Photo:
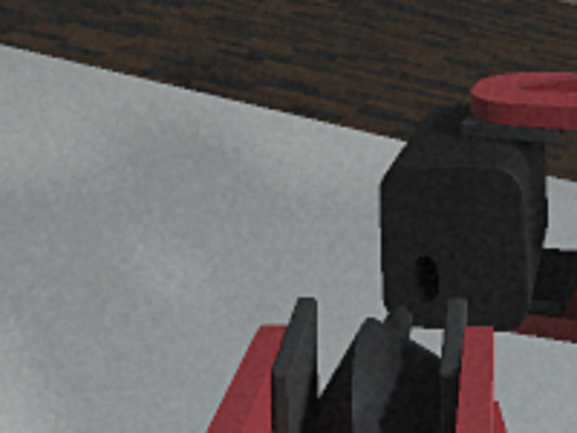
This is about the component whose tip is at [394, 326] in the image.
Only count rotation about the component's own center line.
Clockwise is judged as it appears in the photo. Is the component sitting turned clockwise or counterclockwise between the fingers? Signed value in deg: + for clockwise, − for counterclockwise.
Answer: 31
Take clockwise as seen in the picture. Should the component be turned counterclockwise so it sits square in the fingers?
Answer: Yes
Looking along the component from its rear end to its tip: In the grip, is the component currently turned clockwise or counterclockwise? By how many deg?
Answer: 31 degrees clockwise
